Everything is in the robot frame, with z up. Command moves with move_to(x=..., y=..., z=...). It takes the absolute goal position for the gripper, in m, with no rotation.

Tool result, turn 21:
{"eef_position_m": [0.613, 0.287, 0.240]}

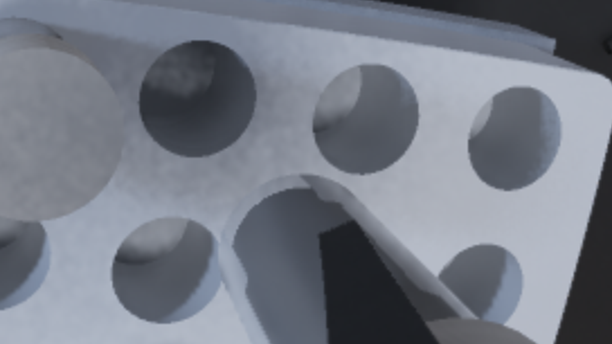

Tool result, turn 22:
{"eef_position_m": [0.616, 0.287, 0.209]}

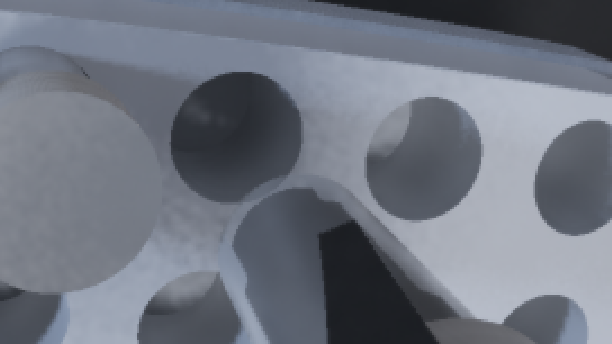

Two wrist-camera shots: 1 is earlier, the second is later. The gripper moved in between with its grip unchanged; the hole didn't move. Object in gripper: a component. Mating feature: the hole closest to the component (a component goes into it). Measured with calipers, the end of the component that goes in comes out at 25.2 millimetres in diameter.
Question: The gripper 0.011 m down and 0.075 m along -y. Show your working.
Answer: Now at [0.616, 0.287, 0.209]
Move by [0.000, -0.075, -0.011]
x: 0.616 + 0.000 = 0.616
y: 0.287 - 0.075 = 0.212
z: 0.209 - 0.011 = 0.198
Final answer: move_to(x=0.616, y=0.212, z=0.198)
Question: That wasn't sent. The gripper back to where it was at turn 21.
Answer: move_to(x=0.613, y=0.287, z=0.240)
